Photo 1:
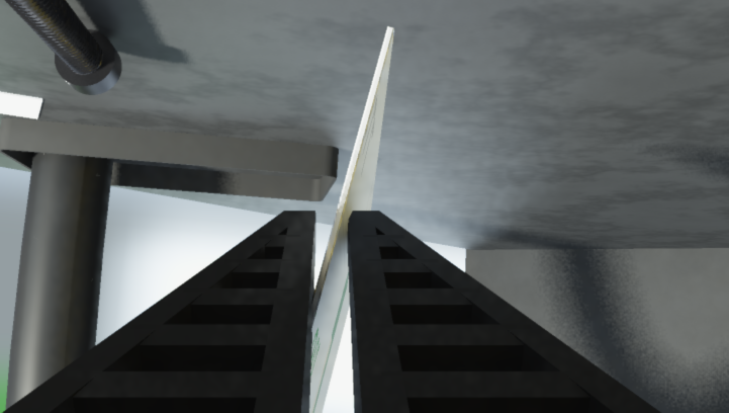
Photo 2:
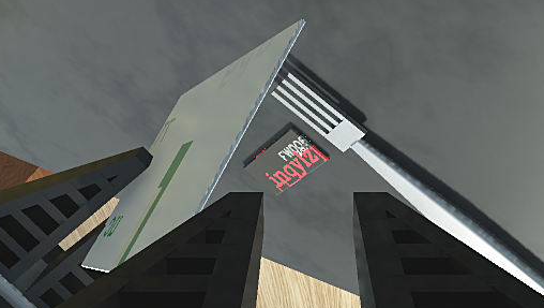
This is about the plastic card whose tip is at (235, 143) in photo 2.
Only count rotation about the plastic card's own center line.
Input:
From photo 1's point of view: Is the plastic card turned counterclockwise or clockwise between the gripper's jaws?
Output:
clockwise
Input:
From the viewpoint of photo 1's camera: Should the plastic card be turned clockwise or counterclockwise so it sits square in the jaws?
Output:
counterclockwise
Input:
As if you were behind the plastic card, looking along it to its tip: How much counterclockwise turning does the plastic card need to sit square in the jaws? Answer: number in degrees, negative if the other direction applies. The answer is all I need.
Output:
15
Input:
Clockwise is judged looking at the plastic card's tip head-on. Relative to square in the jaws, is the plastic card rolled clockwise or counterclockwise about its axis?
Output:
counterclockwise
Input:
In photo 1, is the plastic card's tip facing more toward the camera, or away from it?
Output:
away
